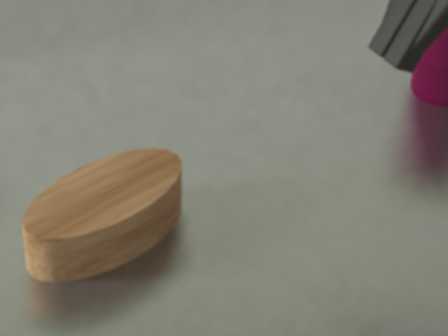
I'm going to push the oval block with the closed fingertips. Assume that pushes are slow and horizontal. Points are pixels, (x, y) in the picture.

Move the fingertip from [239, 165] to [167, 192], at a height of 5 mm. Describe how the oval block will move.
It slides along with almost no turn.
